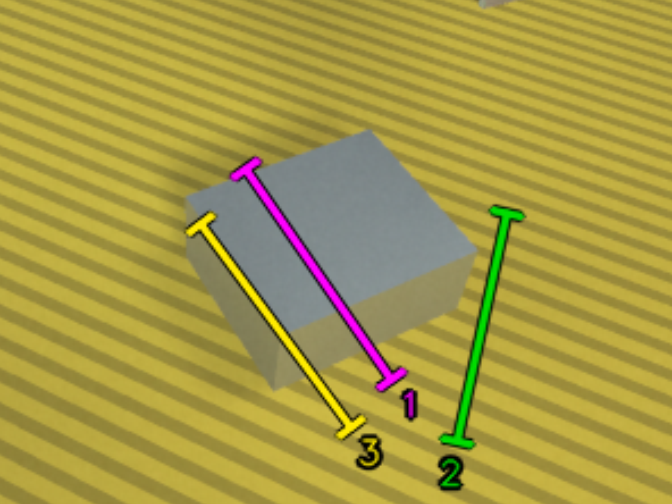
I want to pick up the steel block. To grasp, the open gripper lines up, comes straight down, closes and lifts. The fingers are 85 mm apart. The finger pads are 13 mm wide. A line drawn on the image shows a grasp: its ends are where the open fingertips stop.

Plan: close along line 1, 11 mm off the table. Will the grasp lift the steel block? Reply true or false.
true
